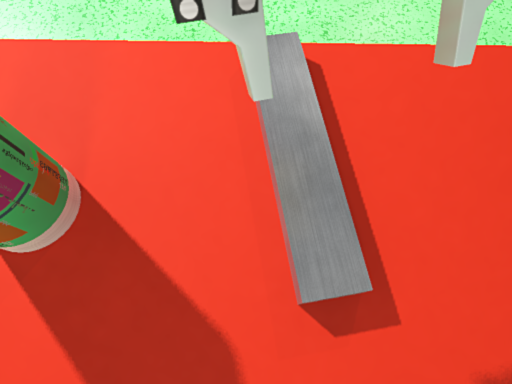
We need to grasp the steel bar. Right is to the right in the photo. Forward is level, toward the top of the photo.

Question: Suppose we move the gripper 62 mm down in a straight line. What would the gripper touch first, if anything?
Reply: Nothing
